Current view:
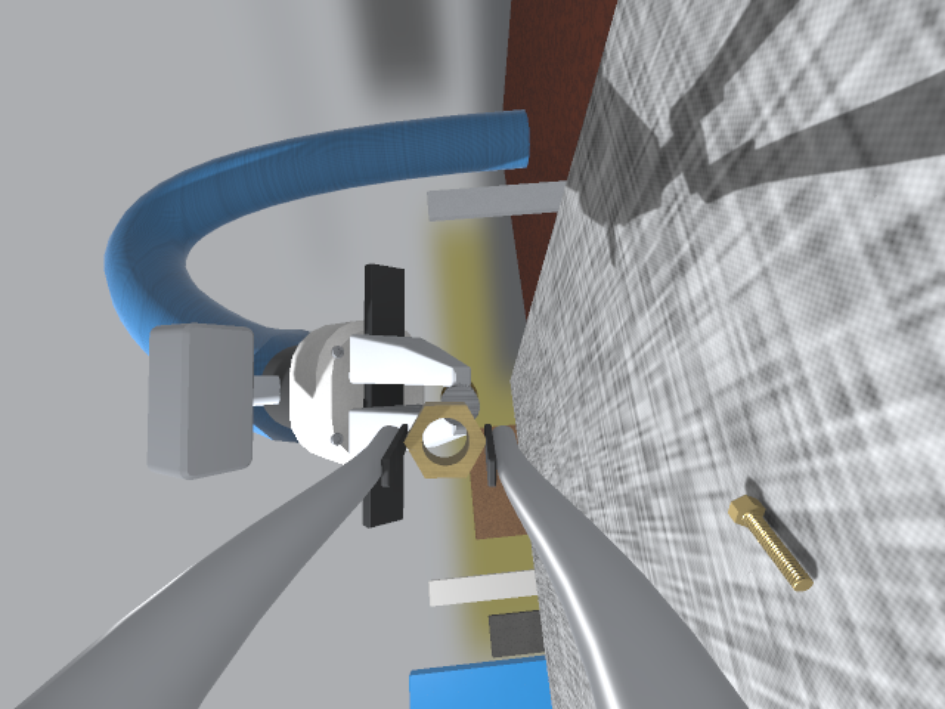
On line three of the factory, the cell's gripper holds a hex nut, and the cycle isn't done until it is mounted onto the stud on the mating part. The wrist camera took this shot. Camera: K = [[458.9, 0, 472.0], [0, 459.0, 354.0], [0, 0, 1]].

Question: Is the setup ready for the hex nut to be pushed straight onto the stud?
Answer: No. Swing the hex nut's tail end 3° left, pivoting on its leading end. Move the hex nut 4.3 mm right and 8.2 mm up in the image. Then push it straight on.
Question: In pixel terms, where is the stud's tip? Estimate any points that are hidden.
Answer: (459,406)
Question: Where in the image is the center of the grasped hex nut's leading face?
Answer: (444,435)
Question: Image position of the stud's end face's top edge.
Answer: (459,386)
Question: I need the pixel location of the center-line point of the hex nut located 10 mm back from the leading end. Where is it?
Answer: (445,441)
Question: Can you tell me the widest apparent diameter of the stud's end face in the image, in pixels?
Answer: 40 px
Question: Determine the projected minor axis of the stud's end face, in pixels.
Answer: 39 px
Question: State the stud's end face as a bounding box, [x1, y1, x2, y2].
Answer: [440, 386, 479, 426]
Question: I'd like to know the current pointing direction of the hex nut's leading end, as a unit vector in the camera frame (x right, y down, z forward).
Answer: [-0.09, 0.00, 1.00]
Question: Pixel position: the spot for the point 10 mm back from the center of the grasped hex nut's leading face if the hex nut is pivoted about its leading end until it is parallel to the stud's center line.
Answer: (443,440)
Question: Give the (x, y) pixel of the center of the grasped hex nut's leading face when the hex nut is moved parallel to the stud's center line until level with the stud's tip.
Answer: (444,434)
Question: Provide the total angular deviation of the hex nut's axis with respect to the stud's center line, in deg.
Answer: 4°
